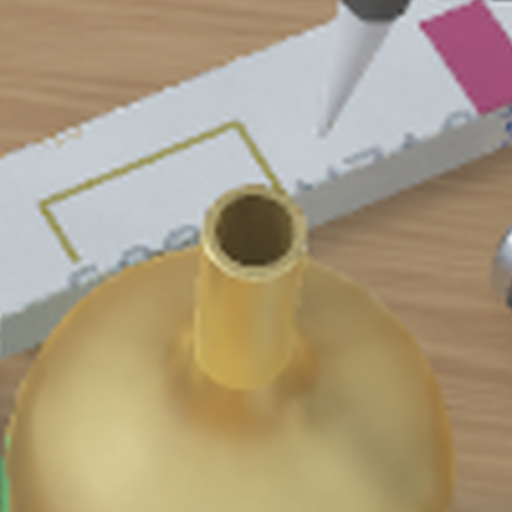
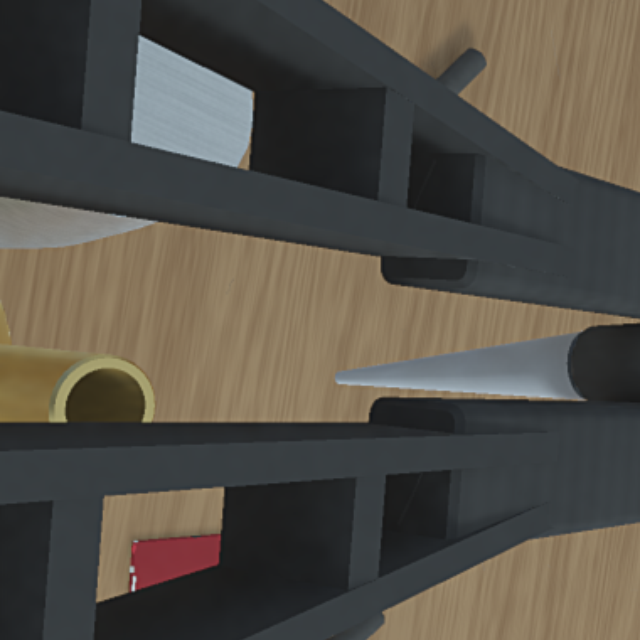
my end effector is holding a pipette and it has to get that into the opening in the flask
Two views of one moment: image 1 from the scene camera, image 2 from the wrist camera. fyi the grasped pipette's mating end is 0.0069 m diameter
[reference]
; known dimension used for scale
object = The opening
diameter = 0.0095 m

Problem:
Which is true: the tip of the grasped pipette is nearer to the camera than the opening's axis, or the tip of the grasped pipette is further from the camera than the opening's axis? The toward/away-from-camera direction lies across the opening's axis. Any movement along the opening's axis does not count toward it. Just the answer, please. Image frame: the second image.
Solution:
Further
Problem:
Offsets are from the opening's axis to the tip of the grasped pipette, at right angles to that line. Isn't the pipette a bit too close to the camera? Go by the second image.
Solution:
No
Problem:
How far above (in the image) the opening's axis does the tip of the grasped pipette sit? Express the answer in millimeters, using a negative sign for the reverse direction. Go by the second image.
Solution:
6
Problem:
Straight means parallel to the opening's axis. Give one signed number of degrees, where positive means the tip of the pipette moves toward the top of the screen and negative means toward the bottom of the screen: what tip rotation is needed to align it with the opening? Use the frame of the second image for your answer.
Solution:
6
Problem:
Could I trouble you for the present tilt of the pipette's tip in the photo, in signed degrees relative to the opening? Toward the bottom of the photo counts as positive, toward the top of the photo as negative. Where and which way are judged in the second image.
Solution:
+6°
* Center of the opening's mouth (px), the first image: (254, 230)
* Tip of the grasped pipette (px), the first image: (321, 132)
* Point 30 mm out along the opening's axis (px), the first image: (266, 117)
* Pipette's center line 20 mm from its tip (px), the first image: (352, 50)
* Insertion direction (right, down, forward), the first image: [-0.01, 0.33, 0.94]
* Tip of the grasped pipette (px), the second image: (339, 377)
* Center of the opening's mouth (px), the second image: (106, 407)
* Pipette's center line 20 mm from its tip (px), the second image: (485, 370)
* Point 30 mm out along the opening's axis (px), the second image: (291, 430)
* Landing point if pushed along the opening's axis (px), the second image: (135, 357)
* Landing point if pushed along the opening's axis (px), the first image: (305, 256)
